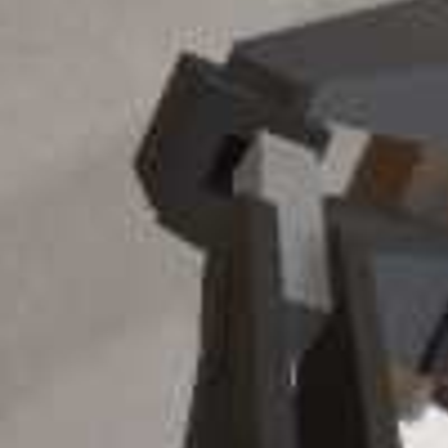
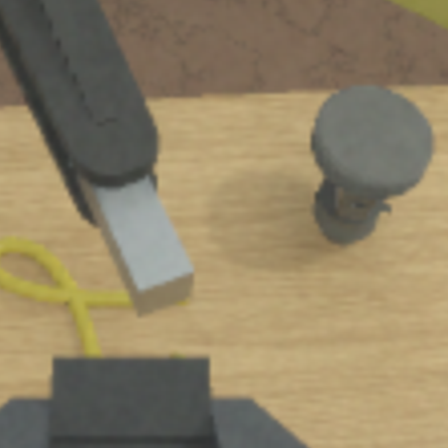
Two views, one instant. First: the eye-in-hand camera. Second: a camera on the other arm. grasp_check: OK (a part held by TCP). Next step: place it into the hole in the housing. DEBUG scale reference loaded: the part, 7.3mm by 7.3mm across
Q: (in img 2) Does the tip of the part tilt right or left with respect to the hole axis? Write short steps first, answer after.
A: Tip at [166, 295]
10 mm back along its center line: [136, 230]
If it were straight, that would be at [164, 225]
The difference has a component of 28.7 px left
At about 7.72 px/mm, that's 28.7 / 7.72 = 3.7 mm
Its rear end leans asin(3.7 / 10) = 22° that way, so its tip points right
Final answer: Right
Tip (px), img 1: [274, 163]
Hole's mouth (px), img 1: [243, 171]
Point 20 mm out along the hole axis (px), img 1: [273, 216]
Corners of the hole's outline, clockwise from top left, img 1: [226, 131], [285, 153], [259, 211], [200, 189]
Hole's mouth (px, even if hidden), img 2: [130, 386]
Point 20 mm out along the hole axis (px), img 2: [130, 240]
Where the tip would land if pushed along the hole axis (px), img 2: [167, 387]
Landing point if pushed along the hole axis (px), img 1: [255, 139]
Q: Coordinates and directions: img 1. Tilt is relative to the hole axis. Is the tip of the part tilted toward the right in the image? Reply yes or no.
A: yes
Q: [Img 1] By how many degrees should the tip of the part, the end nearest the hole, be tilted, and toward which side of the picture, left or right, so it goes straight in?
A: 9° to the left
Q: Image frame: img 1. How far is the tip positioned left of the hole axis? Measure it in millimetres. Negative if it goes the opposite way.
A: -1.5
